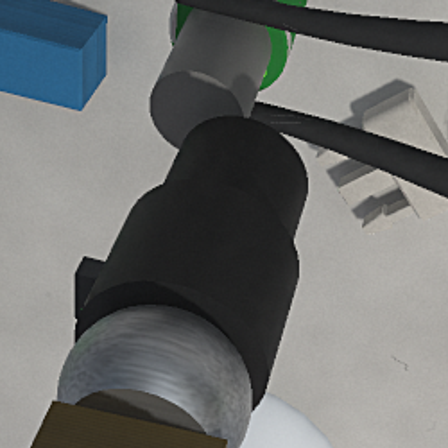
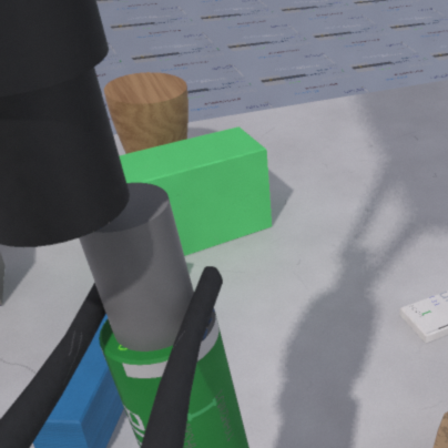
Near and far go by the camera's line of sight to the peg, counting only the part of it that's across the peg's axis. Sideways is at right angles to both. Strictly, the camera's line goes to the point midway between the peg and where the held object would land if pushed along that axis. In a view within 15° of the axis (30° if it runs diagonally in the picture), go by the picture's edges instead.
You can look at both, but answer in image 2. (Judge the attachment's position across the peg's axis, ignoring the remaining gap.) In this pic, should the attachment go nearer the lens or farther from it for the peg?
Farther
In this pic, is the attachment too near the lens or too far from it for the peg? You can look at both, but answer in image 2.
Too near
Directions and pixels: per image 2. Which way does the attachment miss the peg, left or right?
left
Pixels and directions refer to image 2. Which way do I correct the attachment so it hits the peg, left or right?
right
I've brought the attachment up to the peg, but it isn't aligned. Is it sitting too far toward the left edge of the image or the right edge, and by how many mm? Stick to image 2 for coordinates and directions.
The left edge, 8.9 mm
